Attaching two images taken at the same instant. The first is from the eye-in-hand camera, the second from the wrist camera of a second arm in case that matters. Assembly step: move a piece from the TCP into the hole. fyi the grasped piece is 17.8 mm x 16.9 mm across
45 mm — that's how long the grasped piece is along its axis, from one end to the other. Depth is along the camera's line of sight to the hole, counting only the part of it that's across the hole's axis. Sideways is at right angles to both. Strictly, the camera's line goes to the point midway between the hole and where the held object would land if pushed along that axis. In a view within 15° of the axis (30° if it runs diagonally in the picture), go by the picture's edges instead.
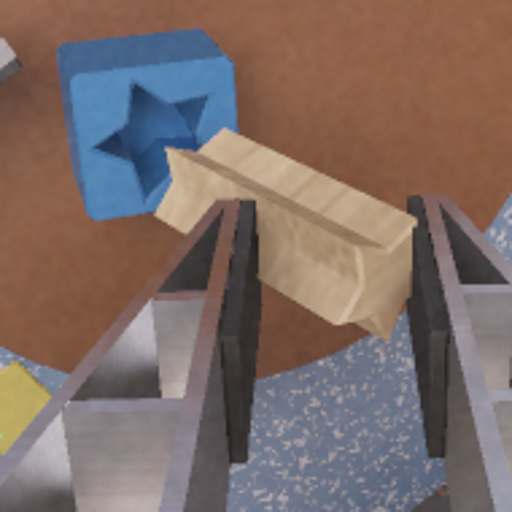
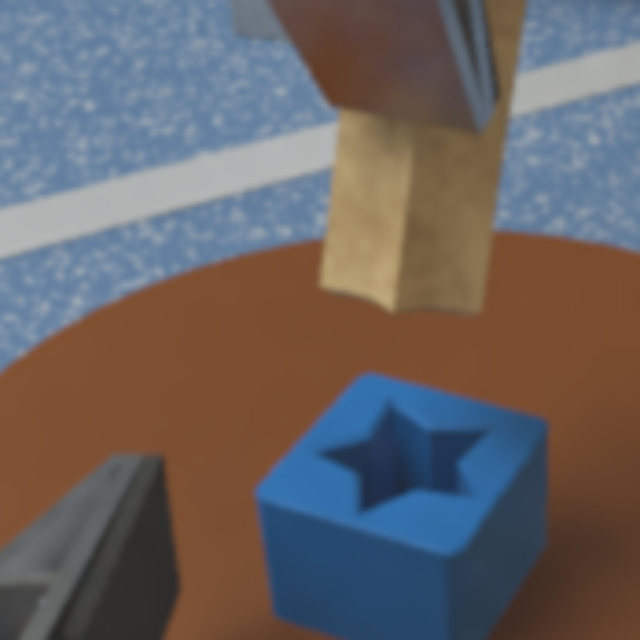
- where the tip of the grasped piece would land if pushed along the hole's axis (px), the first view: (171,137)
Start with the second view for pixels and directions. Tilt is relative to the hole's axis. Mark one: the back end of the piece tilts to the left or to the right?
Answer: right
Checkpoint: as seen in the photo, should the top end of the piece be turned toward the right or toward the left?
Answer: left
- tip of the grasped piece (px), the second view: (403,299)
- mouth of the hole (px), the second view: (406,454)
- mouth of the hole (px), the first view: (160,140)
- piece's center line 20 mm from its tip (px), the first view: (273,221)
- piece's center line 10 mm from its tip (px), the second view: (414,209)
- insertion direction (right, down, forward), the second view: [0.01, 0.76, 0.65]
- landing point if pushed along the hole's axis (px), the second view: (410,445)
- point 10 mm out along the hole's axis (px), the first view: (172,160)
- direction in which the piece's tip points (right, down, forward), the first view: [-0.66, -0.35, 0.67]
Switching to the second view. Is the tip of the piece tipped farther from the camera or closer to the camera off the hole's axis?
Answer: closer
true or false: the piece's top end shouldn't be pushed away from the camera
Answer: true
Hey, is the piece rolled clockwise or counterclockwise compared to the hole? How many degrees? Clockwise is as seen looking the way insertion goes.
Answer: 19.2° counterclockwise
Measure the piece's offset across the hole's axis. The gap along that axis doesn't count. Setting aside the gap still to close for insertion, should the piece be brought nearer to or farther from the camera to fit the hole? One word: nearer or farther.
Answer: nearer
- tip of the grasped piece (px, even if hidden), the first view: (197,180)
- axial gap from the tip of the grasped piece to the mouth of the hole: 20.4 mm
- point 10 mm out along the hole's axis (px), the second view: (402,386)
